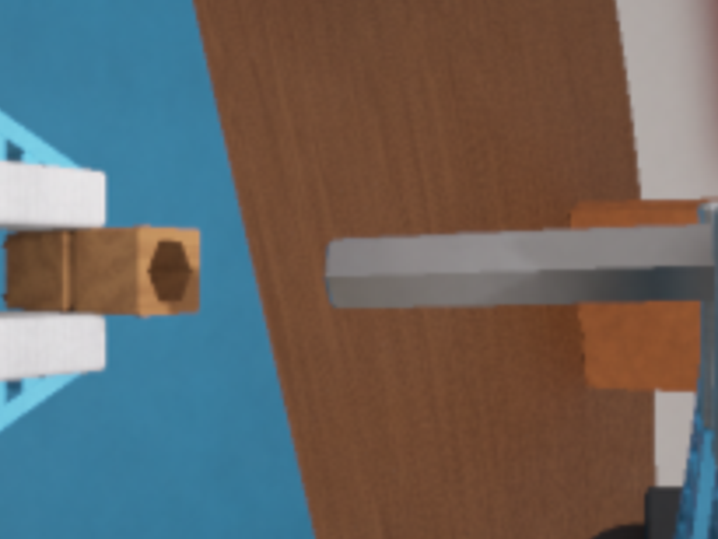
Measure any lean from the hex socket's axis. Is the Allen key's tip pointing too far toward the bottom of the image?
Yes
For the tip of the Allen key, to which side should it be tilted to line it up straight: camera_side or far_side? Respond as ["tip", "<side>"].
["tip", "far_side"]
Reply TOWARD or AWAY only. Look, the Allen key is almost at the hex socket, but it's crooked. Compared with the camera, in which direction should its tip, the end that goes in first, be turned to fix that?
AWAY
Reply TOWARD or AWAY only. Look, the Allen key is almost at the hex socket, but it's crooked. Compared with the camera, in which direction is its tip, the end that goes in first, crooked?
TOWARD
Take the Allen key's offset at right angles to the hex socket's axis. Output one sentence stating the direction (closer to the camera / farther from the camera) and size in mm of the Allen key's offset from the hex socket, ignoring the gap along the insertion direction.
The Allen key is 3 mm closer to the camera.
